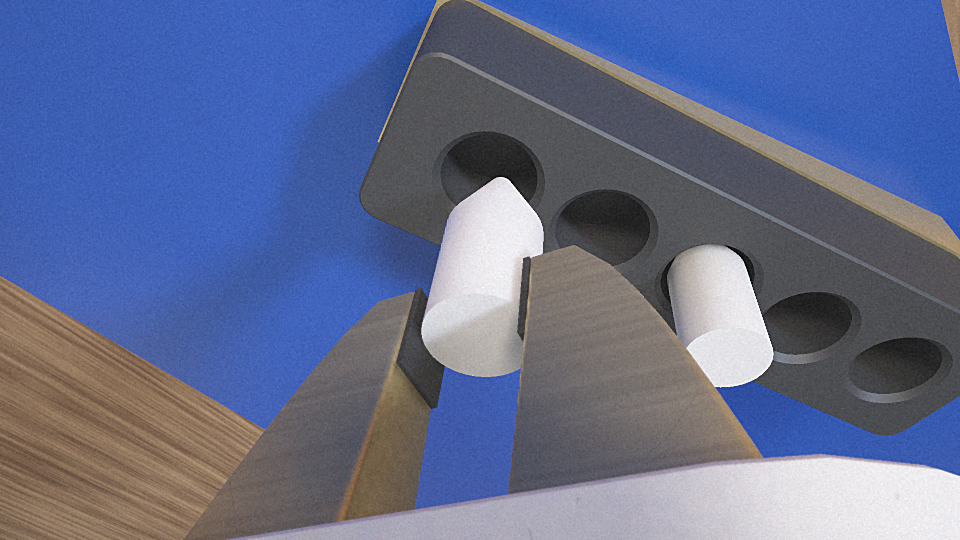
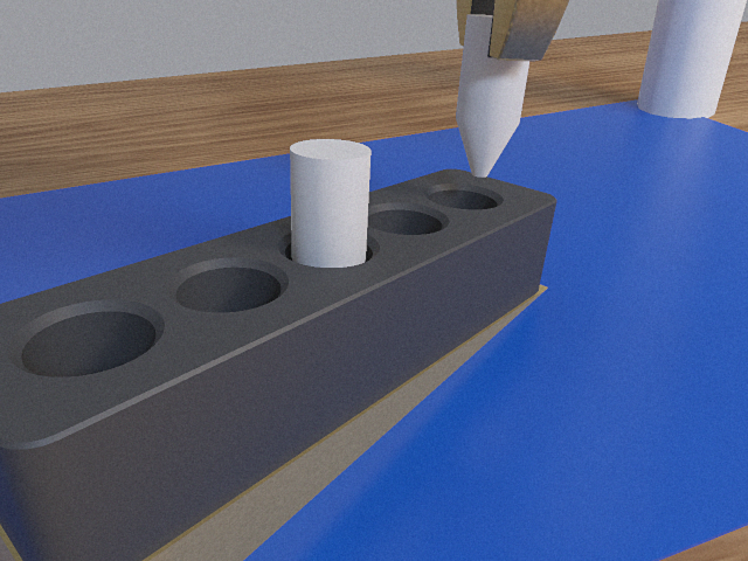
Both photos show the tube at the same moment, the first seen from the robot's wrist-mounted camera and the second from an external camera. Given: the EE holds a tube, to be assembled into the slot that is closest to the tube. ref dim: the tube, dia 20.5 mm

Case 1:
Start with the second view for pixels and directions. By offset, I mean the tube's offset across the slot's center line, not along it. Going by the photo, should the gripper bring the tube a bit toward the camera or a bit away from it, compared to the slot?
A bit away from the camera, 4.3 mm.
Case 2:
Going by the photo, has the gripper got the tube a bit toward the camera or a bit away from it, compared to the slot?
A bit toward the camera, 4.3 mm.
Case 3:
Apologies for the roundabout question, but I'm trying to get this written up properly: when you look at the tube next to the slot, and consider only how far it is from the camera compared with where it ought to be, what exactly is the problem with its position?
It's too close to the camera
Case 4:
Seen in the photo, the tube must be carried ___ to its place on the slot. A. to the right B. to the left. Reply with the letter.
B
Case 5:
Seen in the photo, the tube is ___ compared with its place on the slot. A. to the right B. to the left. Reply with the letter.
A
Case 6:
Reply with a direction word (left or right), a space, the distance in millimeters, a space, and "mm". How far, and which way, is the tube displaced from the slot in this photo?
right 4.6 mm
